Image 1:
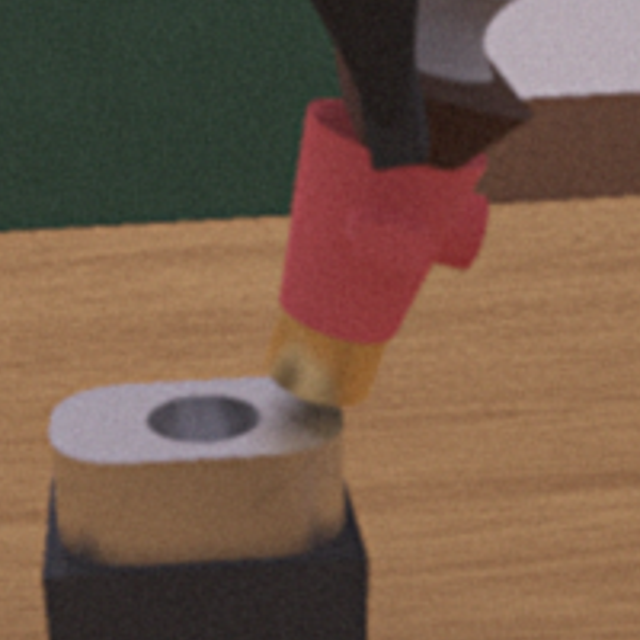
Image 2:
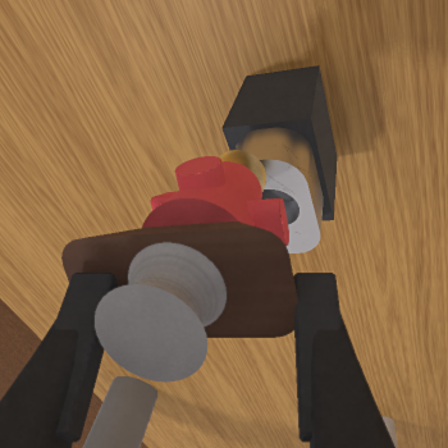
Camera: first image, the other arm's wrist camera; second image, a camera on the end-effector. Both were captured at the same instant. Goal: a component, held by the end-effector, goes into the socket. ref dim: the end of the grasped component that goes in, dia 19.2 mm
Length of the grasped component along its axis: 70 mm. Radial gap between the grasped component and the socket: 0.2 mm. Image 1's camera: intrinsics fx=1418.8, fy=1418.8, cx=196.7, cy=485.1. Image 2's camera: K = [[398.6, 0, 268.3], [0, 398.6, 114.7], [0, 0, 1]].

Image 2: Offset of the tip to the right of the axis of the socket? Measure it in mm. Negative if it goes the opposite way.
-15
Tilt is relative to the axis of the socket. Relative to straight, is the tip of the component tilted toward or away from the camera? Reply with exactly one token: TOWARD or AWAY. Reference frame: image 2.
AWAY
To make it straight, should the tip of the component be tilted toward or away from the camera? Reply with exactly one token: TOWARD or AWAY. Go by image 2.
TOWARD
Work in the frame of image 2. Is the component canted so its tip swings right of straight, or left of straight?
Right
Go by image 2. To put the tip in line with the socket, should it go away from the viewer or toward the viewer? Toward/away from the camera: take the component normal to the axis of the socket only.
Away
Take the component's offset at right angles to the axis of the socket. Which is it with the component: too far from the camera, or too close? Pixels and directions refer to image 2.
Too close to the camera, 15 mm.
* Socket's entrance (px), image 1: (203,418)
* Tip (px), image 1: (315,380)
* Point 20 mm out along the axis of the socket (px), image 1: (199,306)
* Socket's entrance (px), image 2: (273,208)
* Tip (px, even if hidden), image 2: (239,174)
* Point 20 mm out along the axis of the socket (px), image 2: (263,252)
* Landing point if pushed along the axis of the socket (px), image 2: (241,169)
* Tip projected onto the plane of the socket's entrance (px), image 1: (315,394)
